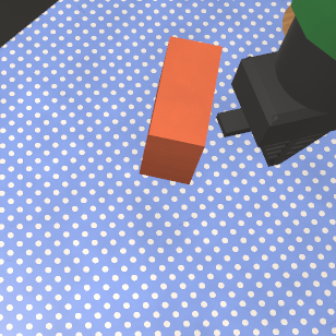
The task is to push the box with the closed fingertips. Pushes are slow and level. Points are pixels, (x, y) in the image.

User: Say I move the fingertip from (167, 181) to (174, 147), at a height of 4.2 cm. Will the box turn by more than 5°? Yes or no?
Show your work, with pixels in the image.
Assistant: In the image, it goes mostly up.
The center of mass is at (179, 111). Projected to the push's height, it's at (182, 103).
The push's line passes through the center of mass.
Pushing up, through the center of mass, slides it with almost no turn.
Answer: No
